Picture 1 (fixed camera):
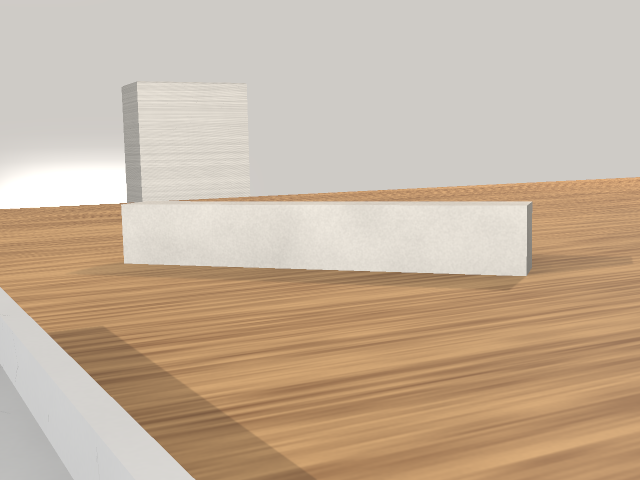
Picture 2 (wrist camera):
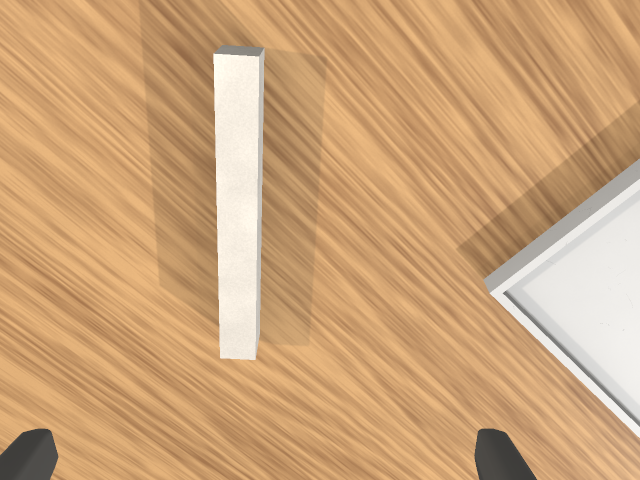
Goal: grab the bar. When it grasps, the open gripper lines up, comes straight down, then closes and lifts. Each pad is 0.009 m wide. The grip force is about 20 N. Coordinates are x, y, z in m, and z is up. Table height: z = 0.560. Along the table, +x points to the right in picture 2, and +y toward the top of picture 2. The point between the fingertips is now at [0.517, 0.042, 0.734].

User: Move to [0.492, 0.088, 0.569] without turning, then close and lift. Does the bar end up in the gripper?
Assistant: No.

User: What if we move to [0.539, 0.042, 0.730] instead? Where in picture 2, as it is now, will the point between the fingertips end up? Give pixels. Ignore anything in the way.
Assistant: [399, 426]

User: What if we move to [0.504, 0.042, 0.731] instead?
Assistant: [185, 427]

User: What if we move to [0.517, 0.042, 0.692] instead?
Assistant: [281, 302]
